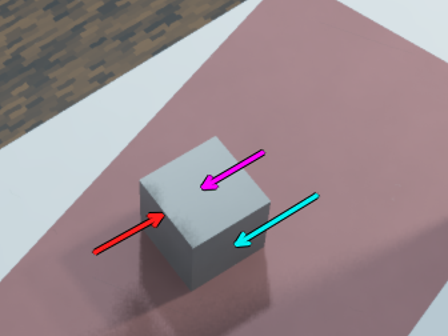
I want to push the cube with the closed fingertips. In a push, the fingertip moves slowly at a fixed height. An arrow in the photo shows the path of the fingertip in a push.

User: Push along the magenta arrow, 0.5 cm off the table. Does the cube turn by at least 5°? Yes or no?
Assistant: Yes
